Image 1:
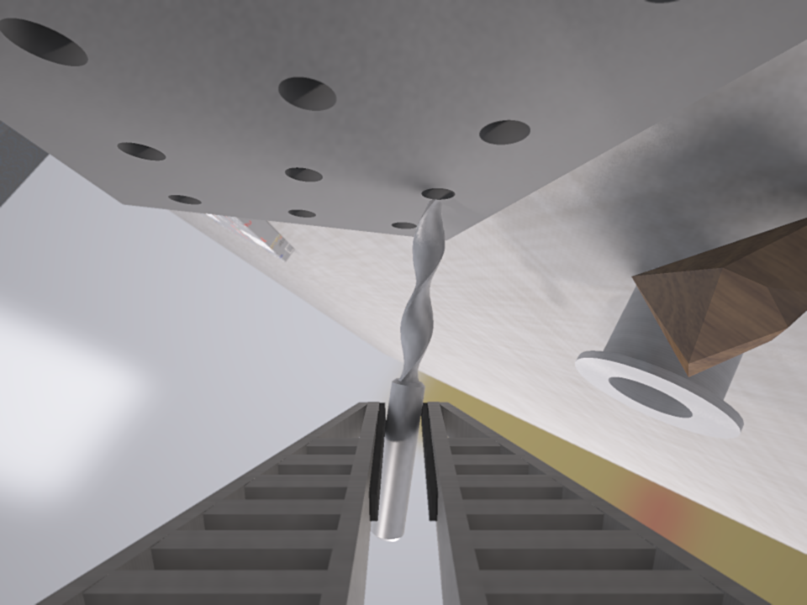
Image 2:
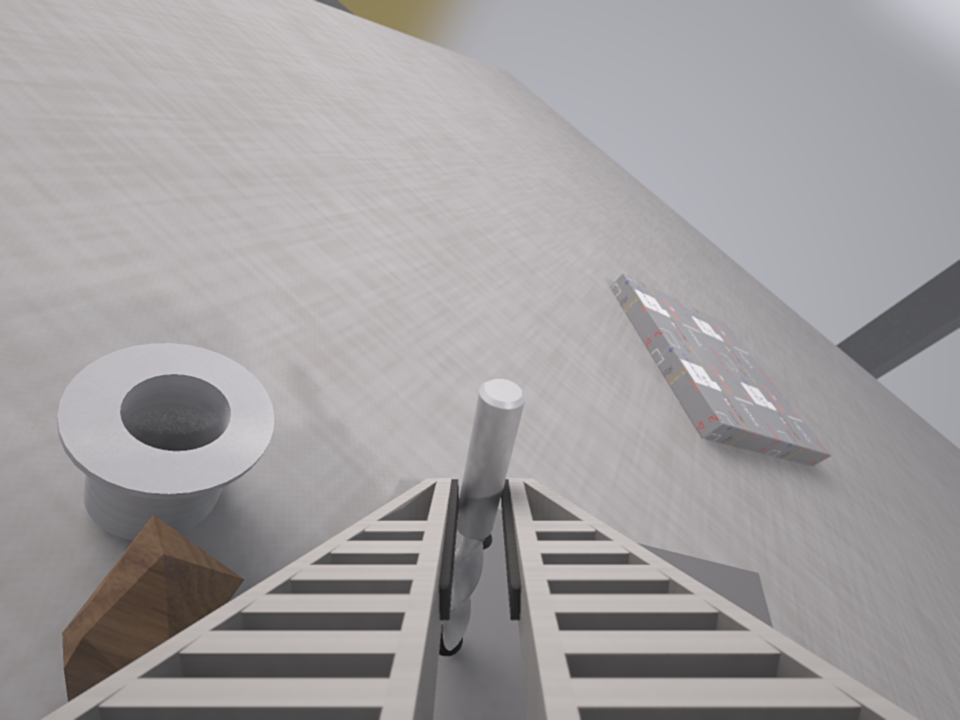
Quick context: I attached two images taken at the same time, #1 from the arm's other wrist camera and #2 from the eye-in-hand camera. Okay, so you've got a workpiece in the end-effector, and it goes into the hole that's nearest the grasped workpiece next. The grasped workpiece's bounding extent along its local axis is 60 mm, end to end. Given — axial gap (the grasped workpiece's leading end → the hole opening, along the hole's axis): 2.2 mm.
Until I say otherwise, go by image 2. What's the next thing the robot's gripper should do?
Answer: Tilt the workpiece's back end 6° to the left, pivoting on its leading end. Move the workpiece 1 mm to the left. Then push it straight in.

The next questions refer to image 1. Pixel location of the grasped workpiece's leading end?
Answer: (434, 205)

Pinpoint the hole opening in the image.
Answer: (438, 194)

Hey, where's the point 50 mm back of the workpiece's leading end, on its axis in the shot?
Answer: (394, 475)

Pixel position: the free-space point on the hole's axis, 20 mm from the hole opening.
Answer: (433, 299)

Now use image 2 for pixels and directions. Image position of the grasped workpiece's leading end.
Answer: (450, 634)

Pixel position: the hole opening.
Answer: (447, 639)

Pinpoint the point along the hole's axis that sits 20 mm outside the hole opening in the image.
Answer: (448, 579)

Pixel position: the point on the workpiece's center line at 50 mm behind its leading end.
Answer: (490, 447)

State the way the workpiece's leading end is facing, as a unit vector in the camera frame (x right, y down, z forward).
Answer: [-0.15, 0.83, 0.53]

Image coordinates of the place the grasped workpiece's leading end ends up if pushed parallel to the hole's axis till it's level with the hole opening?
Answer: (449, 639)

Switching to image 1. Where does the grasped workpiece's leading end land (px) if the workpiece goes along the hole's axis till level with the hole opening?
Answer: (435, 193)
